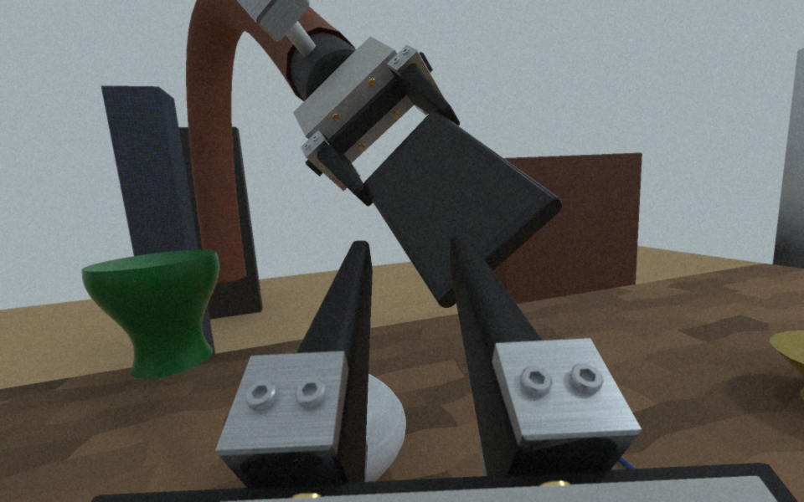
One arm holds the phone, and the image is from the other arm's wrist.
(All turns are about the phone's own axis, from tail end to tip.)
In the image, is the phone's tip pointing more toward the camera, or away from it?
toward
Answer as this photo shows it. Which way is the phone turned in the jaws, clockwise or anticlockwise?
anticlockwise
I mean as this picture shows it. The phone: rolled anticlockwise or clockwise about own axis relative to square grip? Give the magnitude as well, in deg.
anticlockwise, 5°
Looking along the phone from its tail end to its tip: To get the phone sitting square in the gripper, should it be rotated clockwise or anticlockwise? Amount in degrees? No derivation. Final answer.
anticlockwise, 5°
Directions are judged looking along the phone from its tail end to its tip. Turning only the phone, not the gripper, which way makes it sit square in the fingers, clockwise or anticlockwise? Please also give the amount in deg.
anticlockwise, 5°
